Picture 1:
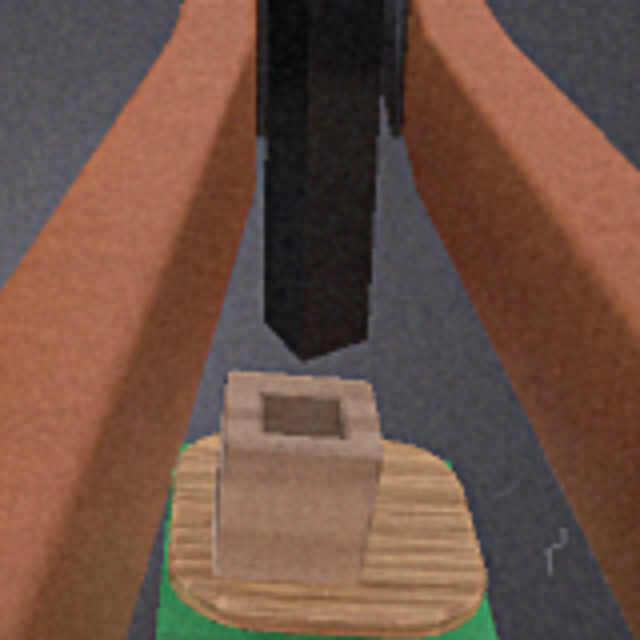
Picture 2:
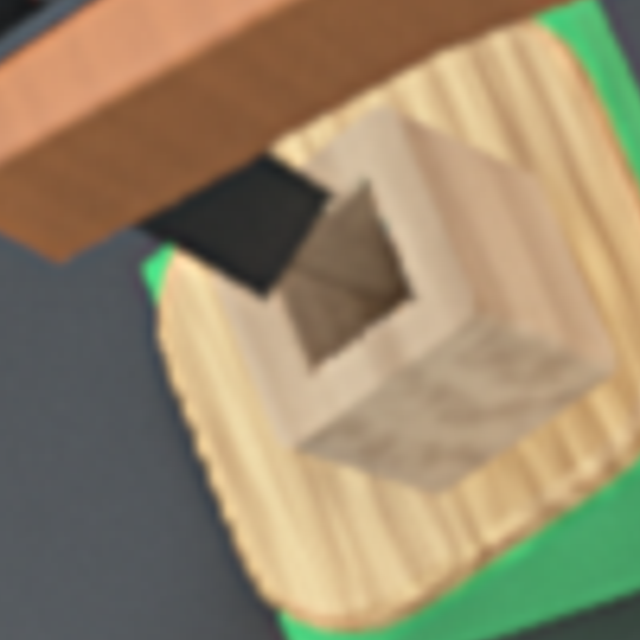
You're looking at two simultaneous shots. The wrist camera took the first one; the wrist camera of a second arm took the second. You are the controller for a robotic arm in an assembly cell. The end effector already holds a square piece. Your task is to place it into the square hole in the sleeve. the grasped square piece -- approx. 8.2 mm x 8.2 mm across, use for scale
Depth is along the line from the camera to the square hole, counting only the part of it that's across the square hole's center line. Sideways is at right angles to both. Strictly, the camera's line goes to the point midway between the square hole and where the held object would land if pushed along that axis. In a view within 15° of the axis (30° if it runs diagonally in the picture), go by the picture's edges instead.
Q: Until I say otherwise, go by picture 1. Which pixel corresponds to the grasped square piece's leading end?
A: (315, 331)

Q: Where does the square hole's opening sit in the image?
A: (302, 413)

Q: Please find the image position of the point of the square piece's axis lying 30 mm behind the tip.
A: (322, 86)

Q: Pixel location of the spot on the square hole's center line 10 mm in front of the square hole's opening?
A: (313, 337)

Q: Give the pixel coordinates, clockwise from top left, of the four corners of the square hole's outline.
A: (261, 389), (340, 395), (346, 437), (262, 431)

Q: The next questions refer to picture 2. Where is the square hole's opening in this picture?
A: (335, 276)

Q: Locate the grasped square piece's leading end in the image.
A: (254, 216)

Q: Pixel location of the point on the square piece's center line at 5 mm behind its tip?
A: (221, 196)

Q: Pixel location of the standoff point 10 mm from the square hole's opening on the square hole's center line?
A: (246, 241)

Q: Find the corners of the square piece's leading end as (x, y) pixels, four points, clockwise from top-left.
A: (243, 130), (336, 193), (266, 303), (174, 239)

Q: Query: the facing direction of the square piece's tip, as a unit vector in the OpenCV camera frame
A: [0.42, 0.07, 0.91]

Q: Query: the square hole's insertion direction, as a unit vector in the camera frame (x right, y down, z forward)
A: [0.59, 0.08, 0.80]

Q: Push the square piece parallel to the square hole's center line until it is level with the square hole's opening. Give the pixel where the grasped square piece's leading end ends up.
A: (360, 259)

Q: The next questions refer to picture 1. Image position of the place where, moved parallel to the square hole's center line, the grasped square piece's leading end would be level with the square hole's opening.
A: (302, 422)

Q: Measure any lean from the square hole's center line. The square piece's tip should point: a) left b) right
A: a

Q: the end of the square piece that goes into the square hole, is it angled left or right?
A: right

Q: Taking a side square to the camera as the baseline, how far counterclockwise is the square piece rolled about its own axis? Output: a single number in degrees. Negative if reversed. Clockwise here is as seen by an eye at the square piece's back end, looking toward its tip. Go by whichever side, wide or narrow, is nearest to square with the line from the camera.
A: 32

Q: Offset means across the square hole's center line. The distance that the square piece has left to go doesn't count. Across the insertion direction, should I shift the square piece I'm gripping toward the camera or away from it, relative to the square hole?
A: I should shift it away from the camera.

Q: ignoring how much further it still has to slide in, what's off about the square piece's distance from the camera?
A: it's too close

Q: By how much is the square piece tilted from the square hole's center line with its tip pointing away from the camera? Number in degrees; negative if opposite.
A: 11

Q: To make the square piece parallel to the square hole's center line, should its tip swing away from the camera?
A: no

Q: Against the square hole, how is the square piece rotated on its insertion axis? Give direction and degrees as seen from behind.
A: Anticlockwise 28°

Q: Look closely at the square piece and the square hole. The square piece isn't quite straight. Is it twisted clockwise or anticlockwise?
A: anticlockwise
